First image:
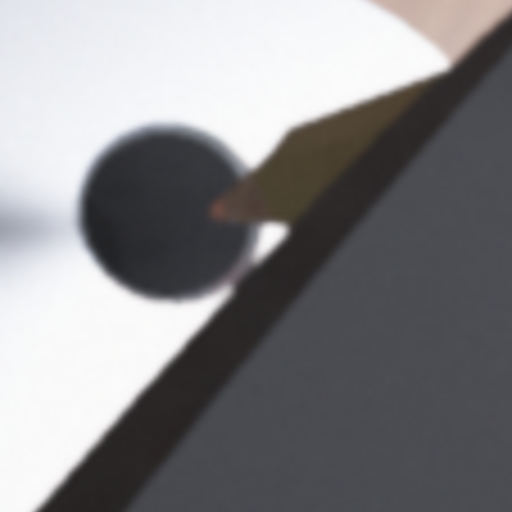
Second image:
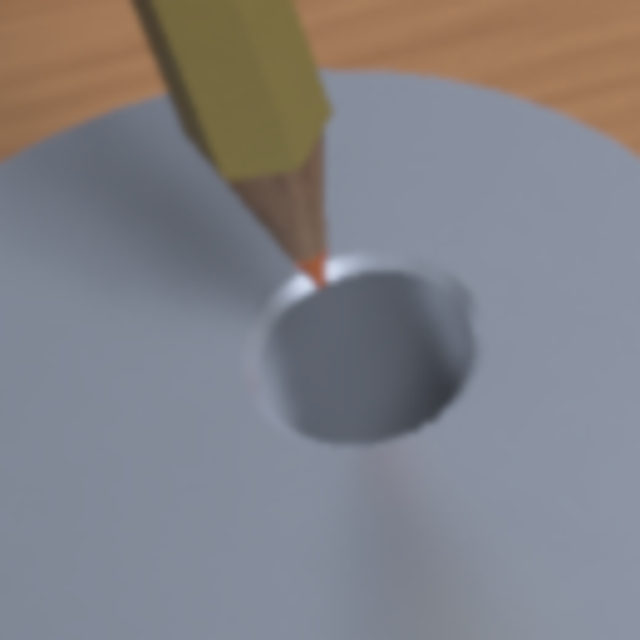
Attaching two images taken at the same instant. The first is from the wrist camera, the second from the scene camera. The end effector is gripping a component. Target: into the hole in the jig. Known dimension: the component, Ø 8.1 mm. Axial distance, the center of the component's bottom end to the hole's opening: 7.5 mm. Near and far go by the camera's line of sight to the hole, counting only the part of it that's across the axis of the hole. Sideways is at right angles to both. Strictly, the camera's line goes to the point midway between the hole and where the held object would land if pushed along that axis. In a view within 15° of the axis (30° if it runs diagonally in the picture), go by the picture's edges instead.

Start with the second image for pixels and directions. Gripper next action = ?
It's lined up and straight, so push it straight in.
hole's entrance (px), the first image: (173, 212)
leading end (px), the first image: (216, 212)
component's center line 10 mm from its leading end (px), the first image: (281, 191)
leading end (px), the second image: (319, 282)
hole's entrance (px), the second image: (364, 349)
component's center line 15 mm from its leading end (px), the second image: (256, 116)
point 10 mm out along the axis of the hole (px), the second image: (326, 245)
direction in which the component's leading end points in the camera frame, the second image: [0.05, 0.53, 0.85]
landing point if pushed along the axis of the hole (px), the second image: (348, 360)
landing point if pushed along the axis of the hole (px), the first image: (172, 227)
